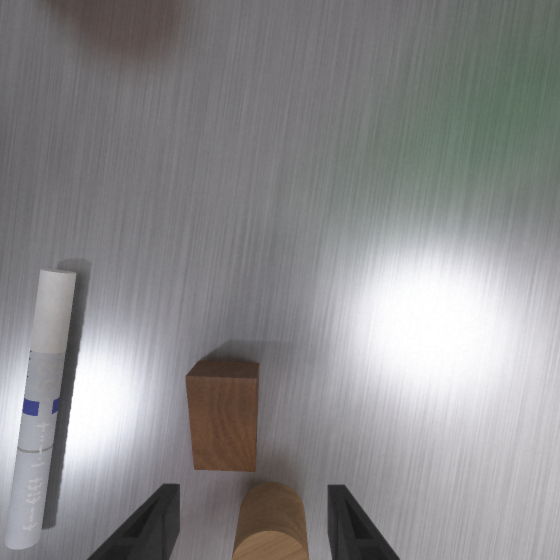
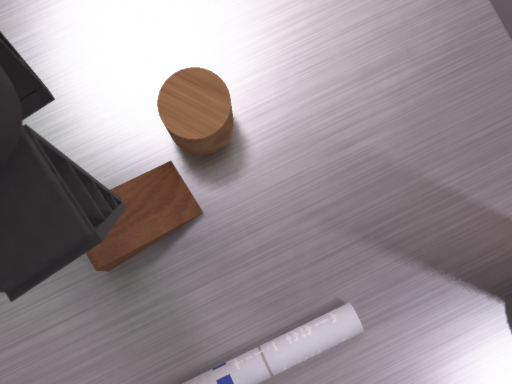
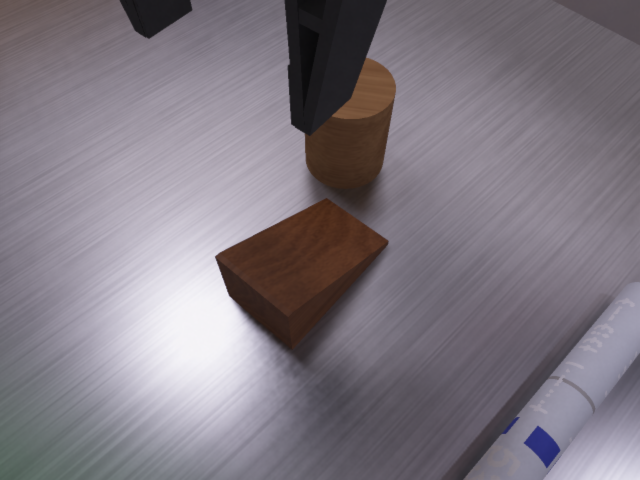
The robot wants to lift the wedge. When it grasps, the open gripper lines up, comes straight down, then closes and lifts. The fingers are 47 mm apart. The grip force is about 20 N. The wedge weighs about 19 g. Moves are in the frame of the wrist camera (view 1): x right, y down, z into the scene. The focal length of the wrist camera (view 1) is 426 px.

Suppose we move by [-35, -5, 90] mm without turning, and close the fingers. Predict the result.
A finger hits the wedge on the way in.

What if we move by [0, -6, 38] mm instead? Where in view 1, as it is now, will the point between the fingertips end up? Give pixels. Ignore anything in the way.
[259, 443]

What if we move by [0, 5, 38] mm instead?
[259, 470]

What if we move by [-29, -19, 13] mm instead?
[172, 433]

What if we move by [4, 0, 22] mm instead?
[268, 475]

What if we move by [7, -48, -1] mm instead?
[275, 356]

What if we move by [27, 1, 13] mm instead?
[334, 490]

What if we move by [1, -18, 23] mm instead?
[260, 426]
